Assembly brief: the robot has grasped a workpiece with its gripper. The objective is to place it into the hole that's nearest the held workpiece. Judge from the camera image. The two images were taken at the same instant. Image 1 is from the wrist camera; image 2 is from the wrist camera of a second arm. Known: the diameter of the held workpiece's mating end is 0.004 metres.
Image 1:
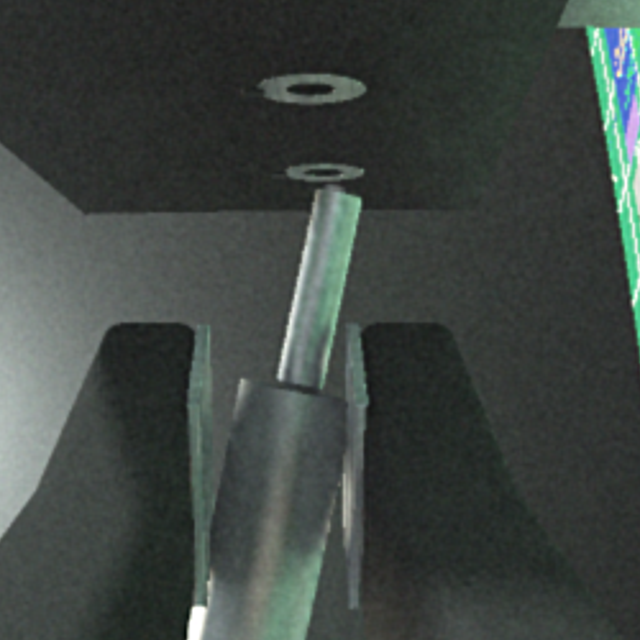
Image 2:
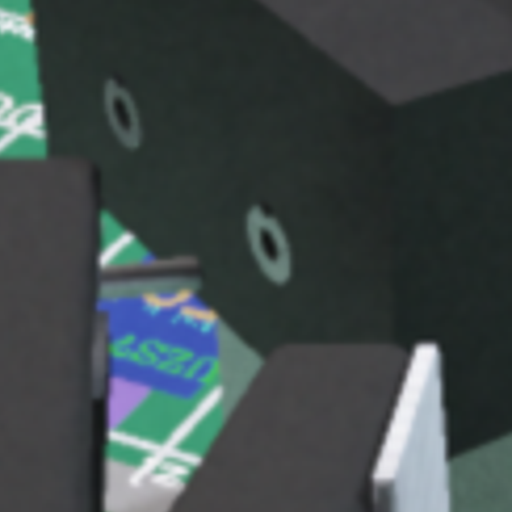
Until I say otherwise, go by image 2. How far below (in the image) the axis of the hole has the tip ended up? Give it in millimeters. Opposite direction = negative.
+0.6

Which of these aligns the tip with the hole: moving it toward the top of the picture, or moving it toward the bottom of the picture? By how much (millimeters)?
0.6 mm up

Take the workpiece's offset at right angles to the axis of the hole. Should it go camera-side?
Yes.

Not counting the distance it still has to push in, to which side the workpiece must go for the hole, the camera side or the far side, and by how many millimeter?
To the camera side, 3.3 mm.

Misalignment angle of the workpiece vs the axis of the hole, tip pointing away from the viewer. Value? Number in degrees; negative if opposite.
+4.2

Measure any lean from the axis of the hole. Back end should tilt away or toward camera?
away

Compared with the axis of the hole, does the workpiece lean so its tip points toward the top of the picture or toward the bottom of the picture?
Down

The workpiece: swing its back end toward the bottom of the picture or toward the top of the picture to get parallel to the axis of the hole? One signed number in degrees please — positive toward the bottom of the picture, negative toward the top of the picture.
+12.1
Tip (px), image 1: [340, 188]
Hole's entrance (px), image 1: [310, 88]
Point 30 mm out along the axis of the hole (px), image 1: [312, 436]
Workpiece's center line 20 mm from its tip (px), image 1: [293, 412]
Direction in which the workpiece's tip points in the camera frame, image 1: [0.20, -0.98, -0.03]
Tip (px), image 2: [197, 274]
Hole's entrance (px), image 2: [269, 244]
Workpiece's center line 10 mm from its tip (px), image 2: [118, 281]
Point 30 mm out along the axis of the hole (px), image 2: [34, 323]
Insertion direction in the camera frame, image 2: [0.75, -0.34, 0.57]
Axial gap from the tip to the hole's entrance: 8.4 mm
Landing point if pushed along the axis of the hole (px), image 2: [260, 253]
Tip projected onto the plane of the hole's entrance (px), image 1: [339, 95]

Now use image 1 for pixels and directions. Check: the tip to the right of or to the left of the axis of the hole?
Right

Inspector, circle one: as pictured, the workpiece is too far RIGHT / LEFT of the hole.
Right

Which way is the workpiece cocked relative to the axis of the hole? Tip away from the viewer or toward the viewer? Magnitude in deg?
4.6° toward

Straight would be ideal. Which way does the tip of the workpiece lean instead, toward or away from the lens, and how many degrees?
Toward the lens, 4.6°
